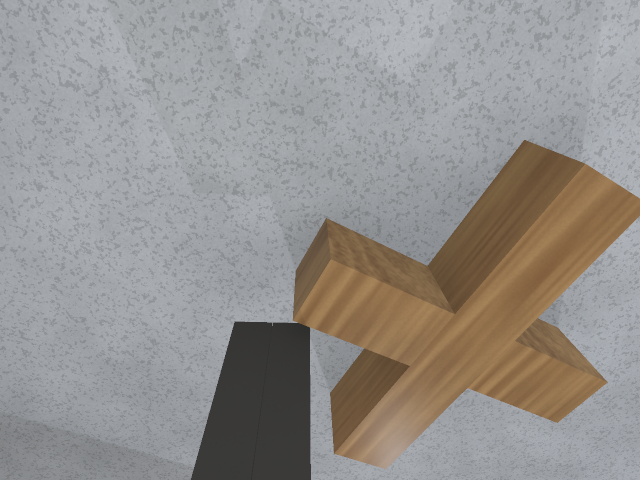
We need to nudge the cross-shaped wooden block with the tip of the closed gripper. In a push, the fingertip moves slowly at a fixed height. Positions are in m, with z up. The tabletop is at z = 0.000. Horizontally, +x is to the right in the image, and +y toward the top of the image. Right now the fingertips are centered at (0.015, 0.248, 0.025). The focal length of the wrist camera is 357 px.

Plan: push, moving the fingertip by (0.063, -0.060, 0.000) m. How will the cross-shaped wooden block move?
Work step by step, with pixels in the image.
The push goes from (272, 334) to (416, 430).
In the image, it goes mostly right.
The center of mass is at (446, 324). Projected to the push's height, it's at (454, 339).
The push's line passes below the center of mass.
Pushing right, below the center of mass, turns it counterclockwise.
Answer: It slides, and turns counterclockwise by about 30° (seen from above).
